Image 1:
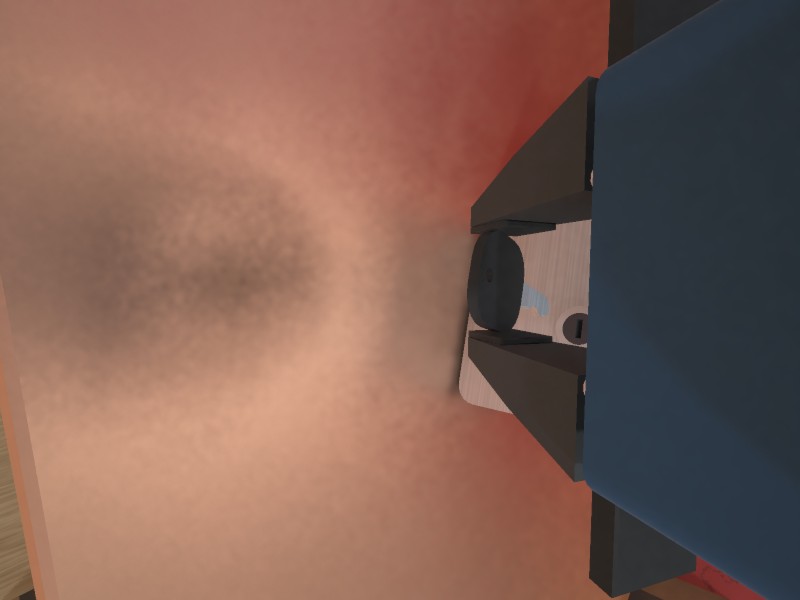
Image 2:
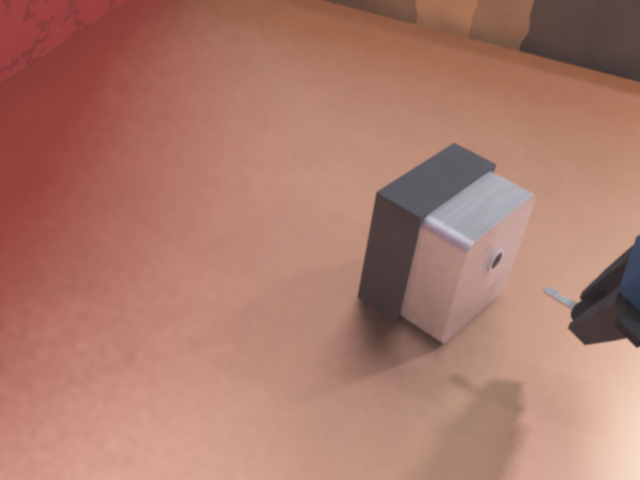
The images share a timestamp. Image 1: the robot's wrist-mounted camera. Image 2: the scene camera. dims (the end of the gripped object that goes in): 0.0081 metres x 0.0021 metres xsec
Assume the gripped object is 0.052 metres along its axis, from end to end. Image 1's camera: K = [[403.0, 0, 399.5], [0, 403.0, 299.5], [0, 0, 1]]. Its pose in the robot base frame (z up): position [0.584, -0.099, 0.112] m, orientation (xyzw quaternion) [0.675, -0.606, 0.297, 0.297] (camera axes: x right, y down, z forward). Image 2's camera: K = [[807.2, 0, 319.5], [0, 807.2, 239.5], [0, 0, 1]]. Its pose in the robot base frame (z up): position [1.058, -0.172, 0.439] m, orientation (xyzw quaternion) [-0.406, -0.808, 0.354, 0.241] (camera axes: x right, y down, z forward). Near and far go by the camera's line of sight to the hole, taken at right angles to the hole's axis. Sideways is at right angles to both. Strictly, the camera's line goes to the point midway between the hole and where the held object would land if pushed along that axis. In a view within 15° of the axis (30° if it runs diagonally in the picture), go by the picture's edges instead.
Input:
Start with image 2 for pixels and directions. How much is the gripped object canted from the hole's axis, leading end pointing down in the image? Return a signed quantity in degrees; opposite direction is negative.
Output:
-0.4

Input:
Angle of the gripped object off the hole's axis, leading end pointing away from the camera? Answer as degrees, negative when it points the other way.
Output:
0.2
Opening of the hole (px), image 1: (579, 328)
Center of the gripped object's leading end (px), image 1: (546, 310)
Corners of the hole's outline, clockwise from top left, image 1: (577, 319), (582, 319), (580, 338), (575, 337)
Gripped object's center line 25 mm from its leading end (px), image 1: (517, 293)
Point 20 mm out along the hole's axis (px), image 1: (564, 320)
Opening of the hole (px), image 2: (496, 260)
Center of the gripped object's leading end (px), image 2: (544, 288)
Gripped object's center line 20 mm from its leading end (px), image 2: (568, 302)
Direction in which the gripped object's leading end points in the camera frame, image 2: [-0.74, -0.48, 0.46]
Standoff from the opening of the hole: 40.4 mm
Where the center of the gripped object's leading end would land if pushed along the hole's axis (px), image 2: (496, 260)
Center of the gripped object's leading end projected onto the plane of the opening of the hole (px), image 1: (579, 328)
